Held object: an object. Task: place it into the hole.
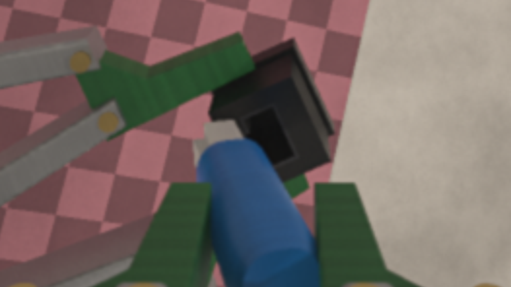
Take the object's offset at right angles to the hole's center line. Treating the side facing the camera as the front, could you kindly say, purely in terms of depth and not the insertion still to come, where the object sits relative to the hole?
Behind it
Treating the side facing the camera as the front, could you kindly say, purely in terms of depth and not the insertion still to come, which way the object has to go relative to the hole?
Toward the front
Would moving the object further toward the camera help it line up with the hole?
Yes
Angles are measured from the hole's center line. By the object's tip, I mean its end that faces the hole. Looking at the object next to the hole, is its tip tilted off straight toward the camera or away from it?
Its tip is tilted off away from the camera.
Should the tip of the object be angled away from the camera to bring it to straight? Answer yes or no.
no
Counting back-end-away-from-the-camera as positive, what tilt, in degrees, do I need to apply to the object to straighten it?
6 degrees
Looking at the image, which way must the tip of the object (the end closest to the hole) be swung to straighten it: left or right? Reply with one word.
right
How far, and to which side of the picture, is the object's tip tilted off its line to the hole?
14° to the left
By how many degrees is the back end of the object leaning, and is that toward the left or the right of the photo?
14°, toward the right.
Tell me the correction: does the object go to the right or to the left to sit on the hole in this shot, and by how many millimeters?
To the right, 10.7 millimeters
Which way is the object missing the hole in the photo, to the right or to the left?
It's missing it to the left.
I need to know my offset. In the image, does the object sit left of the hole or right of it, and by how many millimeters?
Left of it, 10.7 mm
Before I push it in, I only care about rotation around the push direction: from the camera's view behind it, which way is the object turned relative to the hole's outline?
Clockwise
